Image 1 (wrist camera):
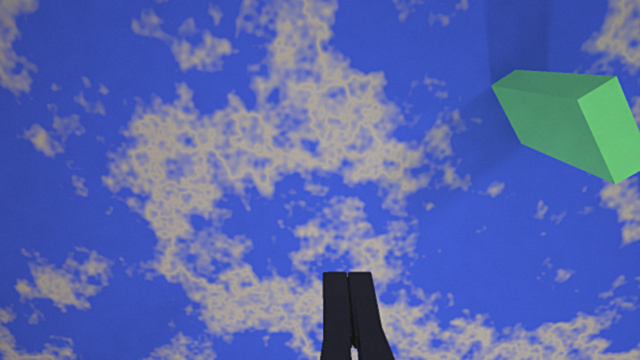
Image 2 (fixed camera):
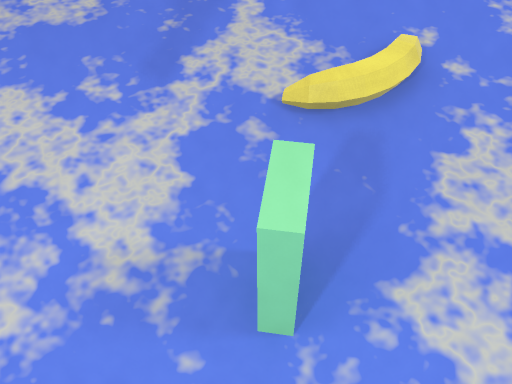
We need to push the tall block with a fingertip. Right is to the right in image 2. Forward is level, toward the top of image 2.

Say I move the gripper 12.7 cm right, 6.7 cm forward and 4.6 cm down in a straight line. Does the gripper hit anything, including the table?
No
